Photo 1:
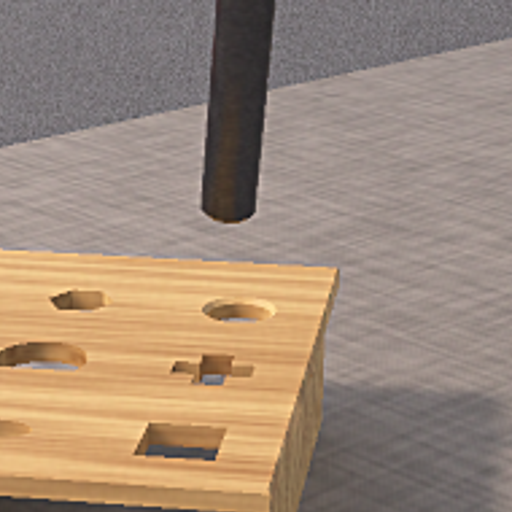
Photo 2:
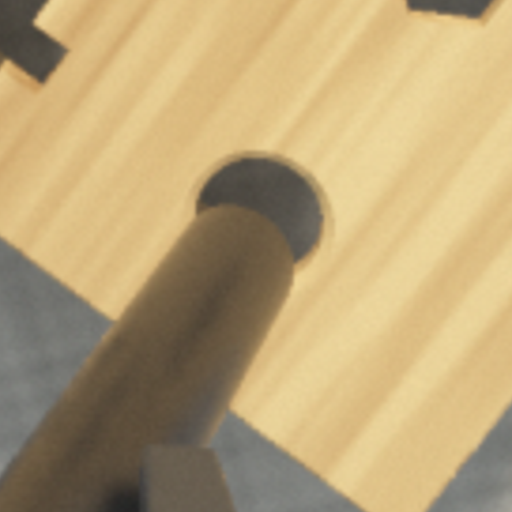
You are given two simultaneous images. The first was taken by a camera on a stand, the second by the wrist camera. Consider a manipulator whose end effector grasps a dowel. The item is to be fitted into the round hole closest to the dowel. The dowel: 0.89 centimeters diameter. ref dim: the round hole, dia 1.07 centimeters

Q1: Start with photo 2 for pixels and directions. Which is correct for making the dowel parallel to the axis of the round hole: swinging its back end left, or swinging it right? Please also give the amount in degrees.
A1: right, 11°

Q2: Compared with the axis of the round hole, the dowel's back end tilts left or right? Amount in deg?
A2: left, 11°

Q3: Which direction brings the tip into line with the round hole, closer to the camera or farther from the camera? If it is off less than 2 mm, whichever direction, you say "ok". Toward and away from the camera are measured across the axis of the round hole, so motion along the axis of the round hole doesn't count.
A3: farther

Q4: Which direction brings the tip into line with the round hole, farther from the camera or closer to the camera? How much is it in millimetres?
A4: farther, 2.8 mm
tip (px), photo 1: (227, 213)
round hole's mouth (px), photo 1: (239, 309)
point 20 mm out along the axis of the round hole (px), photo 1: (240, 189)
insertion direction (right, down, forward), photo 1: [-0.01, 0.86, 0.52]
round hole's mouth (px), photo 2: (258, 224)
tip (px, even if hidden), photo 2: (237, 260)
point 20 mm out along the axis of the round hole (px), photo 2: (254, 316)
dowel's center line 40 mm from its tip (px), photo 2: (84, 500)
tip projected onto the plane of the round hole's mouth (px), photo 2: (242, 189)
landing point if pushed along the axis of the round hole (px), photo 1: (227, 314)
